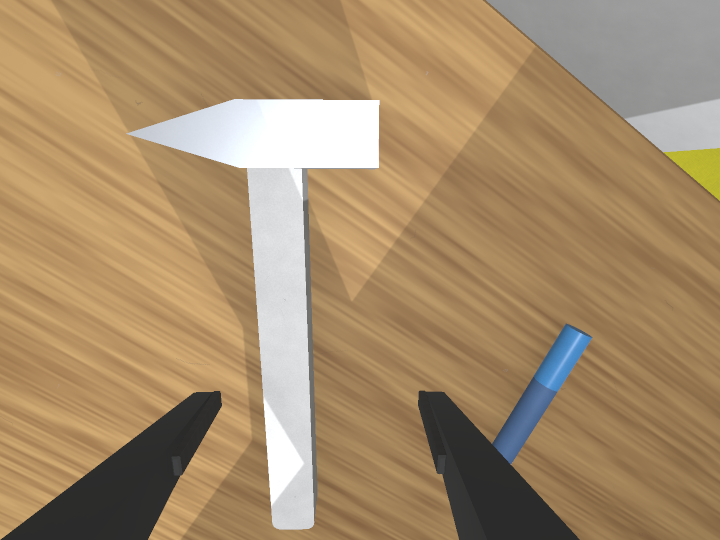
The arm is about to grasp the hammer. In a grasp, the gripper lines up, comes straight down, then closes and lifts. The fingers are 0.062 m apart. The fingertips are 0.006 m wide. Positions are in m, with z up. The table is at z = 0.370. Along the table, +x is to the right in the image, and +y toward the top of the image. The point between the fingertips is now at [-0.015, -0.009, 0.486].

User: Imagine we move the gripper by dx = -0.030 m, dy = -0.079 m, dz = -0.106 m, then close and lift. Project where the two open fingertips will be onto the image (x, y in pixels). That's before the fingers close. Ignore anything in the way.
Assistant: [243, 409] and [339, 408]

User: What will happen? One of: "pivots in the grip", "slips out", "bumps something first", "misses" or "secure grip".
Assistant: pivots in the grip

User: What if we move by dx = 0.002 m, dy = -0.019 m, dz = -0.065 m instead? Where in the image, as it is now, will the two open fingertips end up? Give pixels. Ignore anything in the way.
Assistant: [274, 355] and [398, 355]

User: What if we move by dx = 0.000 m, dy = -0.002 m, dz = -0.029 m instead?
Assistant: [247, 359] and [405, 359]
